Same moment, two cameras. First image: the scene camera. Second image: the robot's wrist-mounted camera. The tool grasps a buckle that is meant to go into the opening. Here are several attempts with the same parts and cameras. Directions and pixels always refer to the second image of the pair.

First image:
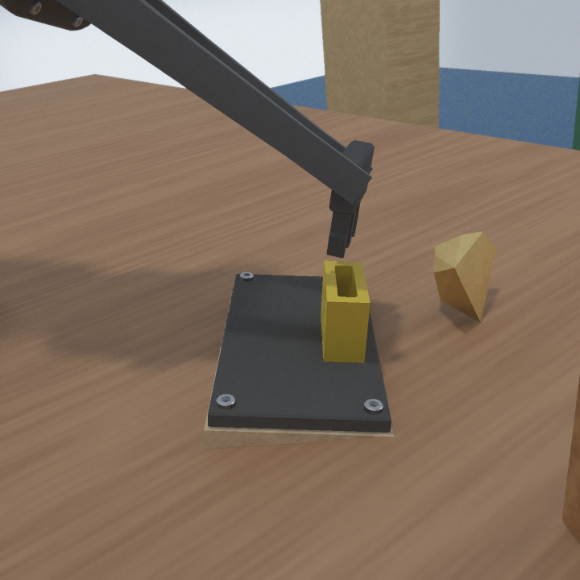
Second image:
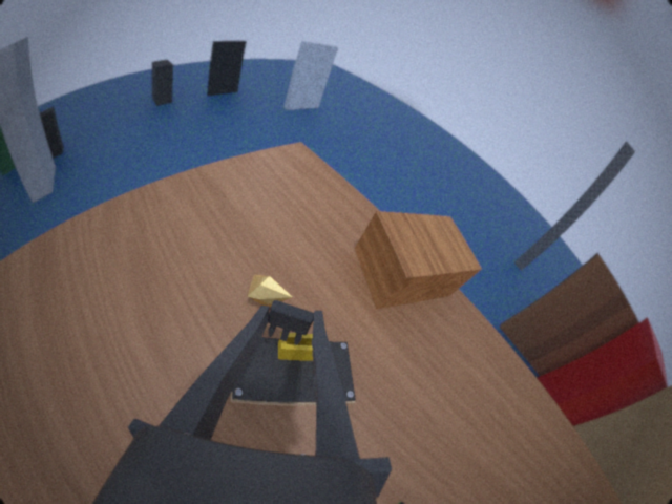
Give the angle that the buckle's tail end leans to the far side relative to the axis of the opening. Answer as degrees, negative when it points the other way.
5
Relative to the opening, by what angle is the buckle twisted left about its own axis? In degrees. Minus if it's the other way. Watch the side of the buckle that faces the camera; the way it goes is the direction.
15

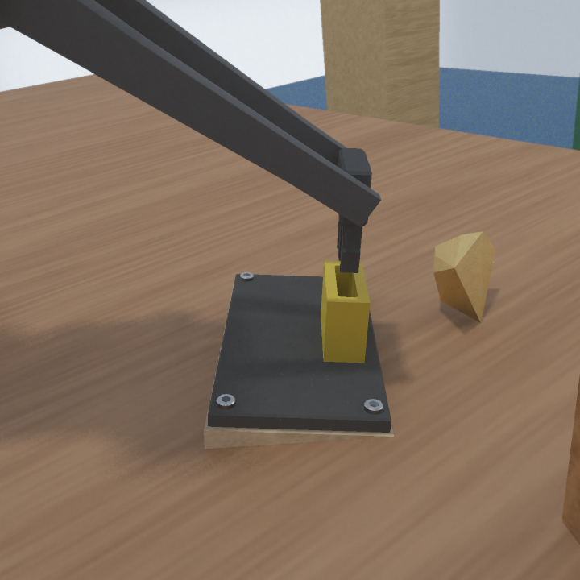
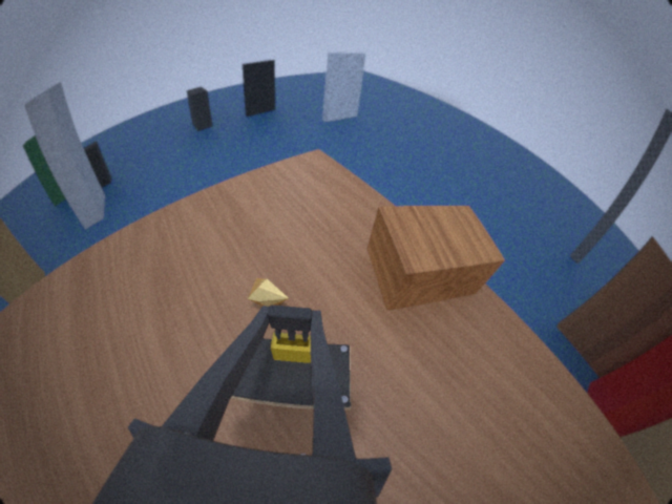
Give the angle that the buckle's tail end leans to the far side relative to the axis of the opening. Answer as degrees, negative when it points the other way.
0
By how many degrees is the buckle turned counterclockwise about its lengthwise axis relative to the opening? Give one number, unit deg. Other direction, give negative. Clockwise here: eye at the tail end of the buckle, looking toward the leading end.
0
